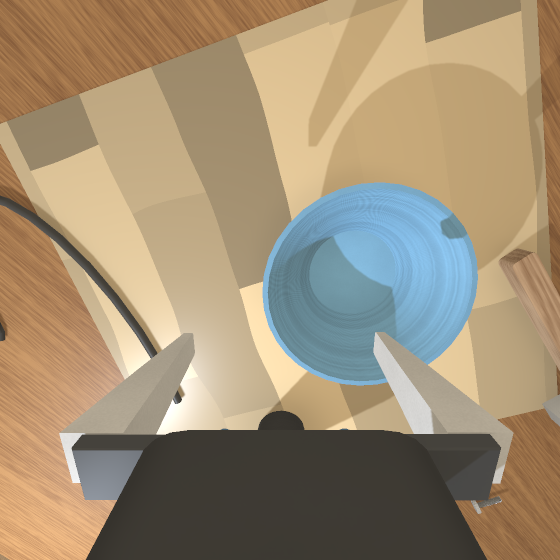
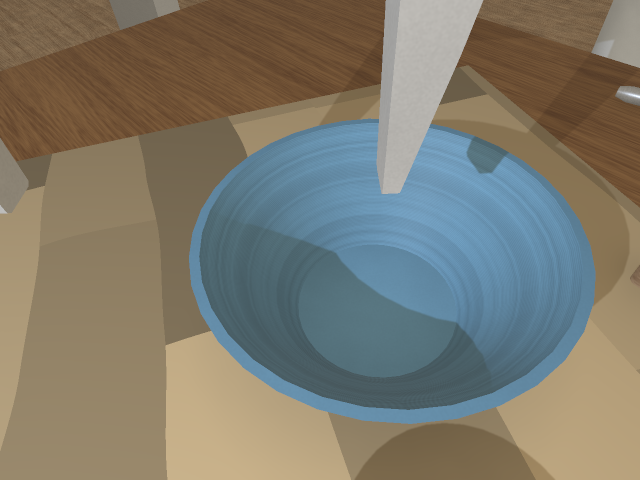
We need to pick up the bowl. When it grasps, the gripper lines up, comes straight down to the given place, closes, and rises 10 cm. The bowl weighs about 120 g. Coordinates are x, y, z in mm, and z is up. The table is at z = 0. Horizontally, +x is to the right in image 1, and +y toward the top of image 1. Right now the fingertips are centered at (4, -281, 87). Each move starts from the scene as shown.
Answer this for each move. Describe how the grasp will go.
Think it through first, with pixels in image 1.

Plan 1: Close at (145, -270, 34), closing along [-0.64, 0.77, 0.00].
Open fingertips: (449, 238) and (518, 342)
Their height above the table: 34 mm
Way in: a finger hits the bowl at (462, 239).
Answer: A finger hits the bowl on the way in.

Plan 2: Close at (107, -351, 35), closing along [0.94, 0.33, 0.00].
Open fingertips: (354, 409) and (480, 374)
Their height above the table: 35 mm
Way in: clear.
Between the pads: nothing. They close 23 mm to the side of it.
Answer: The fingers miss it, and close on air.
